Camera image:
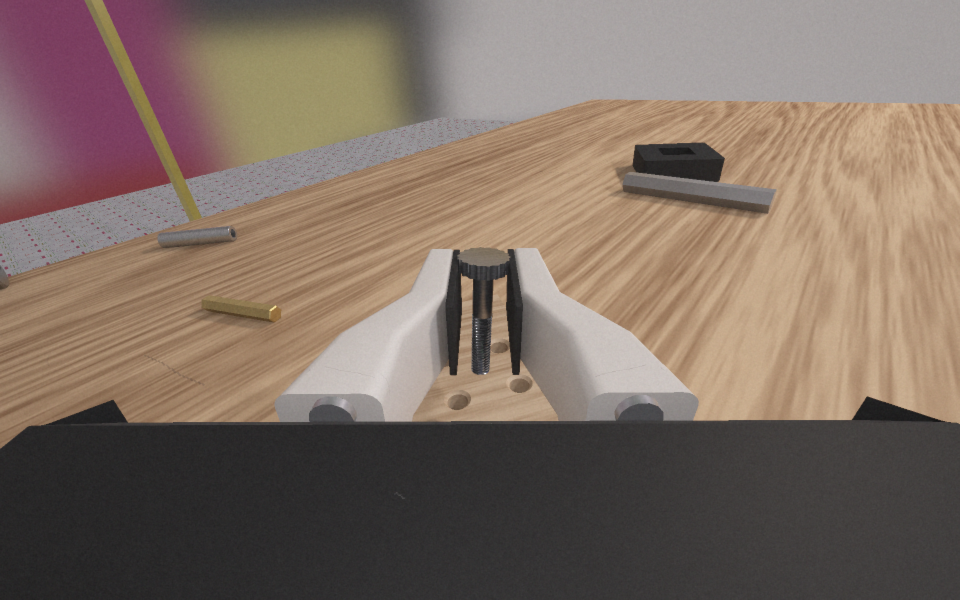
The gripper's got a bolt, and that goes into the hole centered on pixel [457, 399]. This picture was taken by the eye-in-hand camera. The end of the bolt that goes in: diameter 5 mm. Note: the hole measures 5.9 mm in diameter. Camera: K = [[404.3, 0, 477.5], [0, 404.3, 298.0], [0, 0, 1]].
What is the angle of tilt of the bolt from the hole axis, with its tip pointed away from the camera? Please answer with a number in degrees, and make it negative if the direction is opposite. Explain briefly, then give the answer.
Tip at (480, 369)
30 mm back along its center line: (483, 263)
If it were straight, that would be at (471, 268)
The difference has a component of 4.8 px further from the camera
At about 2.07 px/mm, that's 4.8 / 2.07 = 2.3 mm
Its tail end leans asin(2.3 / 30) = 4° that way, so its tip points nearer to the camera
=> -4
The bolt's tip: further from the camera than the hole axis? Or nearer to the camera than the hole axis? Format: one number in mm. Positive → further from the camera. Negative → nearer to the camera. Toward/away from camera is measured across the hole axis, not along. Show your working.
Tip at (480, 369), hole at (457, 399)
Gap along the axis ≈ 11.8 mm
Pushed straight in, it lands at (483, 401)
Its miss has a component of 5.4 px nearer to the camera
Scale that way ≈ 2.66 px/mm
Offset = 5.4 / 2.66 = 2.0 mm
=> -2.0
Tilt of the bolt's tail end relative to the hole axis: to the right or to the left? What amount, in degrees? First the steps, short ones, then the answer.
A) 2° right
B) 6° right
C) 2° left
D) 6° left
Tip at (480, 369)
30 mm back along its center line: (483, 263)
If it were straight, that would be at (471, 268)
The difference has a component of 13.9 px to the right
At about 4.43 px/mm, that's 13.9 / 4.43 = 3.1 mm
Its tail end leans asin(3.1 / 30) = 6° that way, so its tip points to the left
=> B
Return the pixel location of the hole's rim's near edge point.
(458, 407)
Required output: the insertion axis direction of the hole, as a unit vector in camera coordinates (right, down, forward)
[0.07, 0.84, 0.53]
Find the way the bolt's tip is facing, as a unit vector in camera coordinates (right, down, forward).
[-0.02, 0.89, 0.45]
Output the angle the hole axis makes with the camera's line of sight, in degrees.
44
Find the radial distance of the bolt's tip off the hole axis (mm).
7.4
